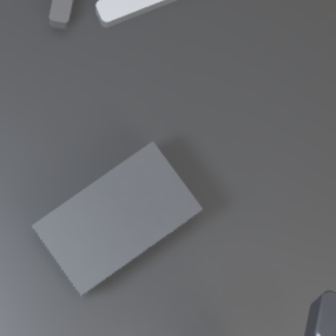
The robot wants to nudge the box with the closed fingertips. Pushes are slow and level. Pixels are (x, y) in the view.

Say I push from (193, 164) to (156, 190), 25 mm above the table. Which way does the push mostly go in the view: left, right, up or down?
left

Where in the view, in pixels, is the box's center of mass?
(116, 219)

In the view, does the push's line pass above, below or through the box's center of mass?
Through it

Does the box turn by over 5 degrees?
No
